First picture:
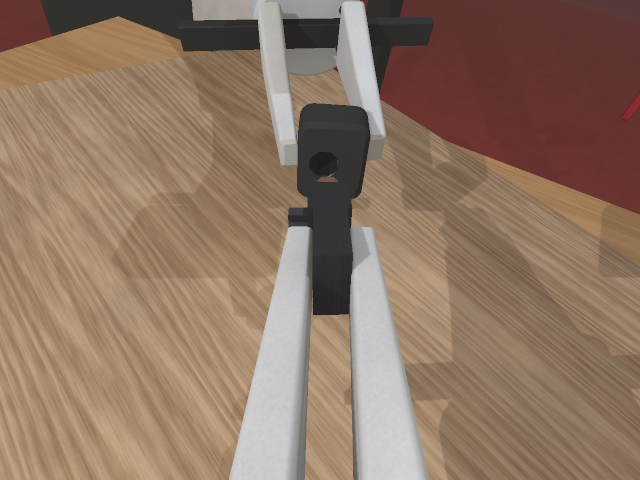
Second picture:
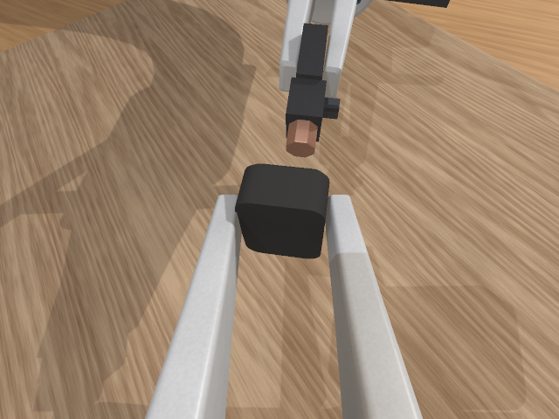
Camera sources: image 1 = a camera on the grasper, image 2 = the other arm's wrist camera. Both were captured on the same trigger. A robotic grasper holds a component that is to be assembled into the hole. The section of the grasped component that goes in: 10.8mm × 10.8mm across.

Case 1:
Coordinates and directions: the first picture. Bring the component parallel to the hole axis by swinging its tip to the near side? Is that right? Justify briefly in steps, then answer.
Tip at [327, 189]
50 mm back along its center line: [331, 283]
If it were straight, that would be at [326, 304]
The difference has a component of 18.5 px to the near side
At about 2.28 px/mm, that's 18.5 / 2.28 = 8.1 mm
Its tail end leans asin(8.1 / 50) = 9° that way, so its tip points to the far side
=> Yes
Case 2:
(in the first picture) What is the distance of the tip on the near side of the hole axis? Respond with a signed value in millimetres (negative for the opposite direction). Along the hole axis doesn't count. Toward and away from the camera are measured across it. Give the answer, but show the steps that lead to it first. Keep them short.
The first picture: tip at [327, 189], hole at [324, 164]
The second picture: tip at [300, 150], hole at [297, 194]
Let g be the gap along the axis, d the offset away from the first picture's camera, and s the offset to the right in the first picture
s ≈ 1.4 mm
In the first picture it looks 8.9 mm out along the axis: 0.57 g + 0.82 d - 0.01 s = 8.9
In the second picture it looks 16.5 mm out along the axis: 0.84 g - 0.54 d - 0.02 s = 16.5
Solving: g = 18.4 mm, d = -1.9 mm
=> +1.9
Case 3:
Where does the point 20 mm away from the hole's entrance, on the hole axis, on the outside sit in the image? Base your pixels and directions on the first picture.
[323, 196]
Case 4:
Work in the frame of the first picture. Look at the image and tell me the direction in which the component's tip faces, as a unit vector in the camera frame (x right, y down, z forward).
[-0.02, -0.60, 0.80]
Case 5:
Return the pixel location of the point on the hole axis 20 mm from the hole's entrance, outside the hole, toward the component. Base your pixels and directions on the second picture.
[304, 150]
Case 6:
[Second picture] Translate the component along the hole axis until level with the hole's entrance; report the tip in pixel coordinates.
[293, 190]
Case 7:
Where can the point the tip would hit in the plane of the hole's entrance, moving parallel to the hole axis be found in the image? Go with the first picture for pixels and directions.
[327, 160]
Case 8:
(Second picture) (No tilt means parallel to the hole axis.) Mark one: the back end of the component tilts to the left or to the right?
left
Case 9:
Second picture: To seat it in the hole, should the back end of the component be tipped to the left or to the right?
right
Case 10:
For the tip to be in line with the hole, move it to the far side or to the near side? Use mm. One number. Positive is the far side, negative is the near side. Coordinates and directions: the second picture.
+1.8
